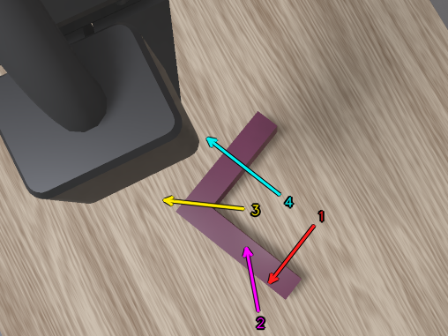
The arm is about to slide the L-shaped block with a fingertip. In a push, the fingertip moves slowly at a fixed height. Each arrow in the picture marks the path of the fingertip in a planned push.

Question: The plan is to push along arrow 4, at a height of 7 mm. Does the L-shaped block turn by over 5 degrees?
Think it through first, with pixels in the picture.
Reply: The push goes from (279, 194) to (208, 138).
In the picture, it goes mostly left.
The center of mass is at (237, 208).
The push's line passes above the center of mass.
Pushing left, above the center of mass, turns it counterclockwise.
Answer: Yes.
